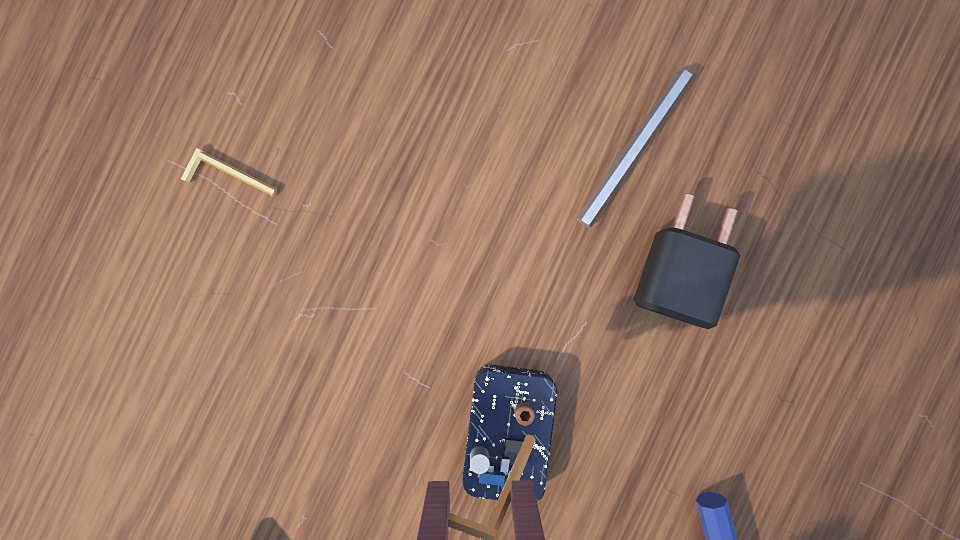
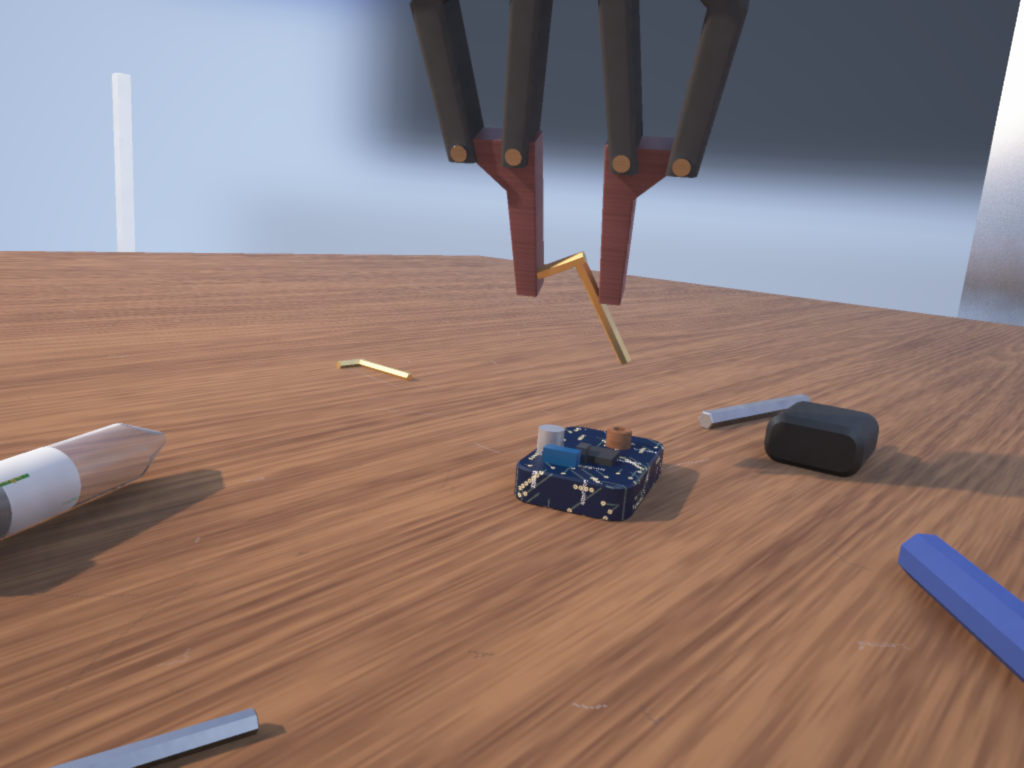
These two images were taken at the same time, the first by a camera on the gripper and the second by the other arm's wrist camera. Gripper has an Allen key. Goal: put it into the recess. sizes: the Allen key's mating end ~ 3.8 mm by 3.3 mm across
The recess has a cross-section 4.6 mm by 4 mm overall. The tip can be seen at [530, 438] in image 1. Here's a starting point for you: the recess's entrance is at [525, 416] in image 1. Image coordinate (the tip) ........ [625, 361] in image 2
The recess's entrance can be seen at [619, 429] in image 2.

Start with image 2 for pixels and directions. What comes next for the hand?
Swing the Allen key's back end 26 degrees to the right and 23 degrees further from the camera, pivoting on its tip. Roll it 8 degrees clockwise, as seen from its back end. Move the Allen key 0.6 mm to the right. Then push it straight in.
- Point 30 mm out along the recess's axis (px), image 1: [535, 448]
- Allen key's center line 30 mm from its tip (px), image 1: [498, 513]
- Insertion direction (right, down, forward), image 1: [0.00, 0.00, 1.00]
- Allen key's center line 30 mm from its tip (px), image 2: [587, 279]
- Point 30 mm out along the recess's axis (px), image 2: [630, 334]
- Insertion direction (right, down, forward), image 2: [-0.08, 0.97, 0.22]
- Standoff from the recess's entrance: 21.5 mm
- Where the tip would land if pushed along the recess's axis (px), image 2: [617, 429]
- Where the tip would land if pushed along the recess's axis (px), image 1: [523, 416]
